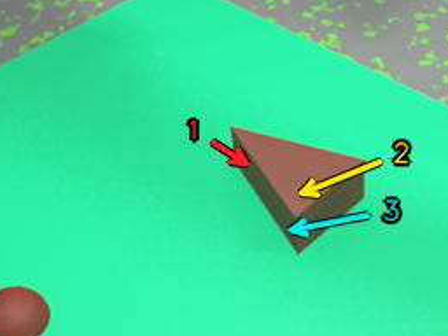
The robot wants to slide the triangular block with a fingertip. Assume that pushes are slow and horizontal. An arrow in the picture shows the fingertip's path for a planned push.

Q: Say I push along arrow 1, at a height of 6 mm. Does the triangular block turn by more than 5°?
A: No
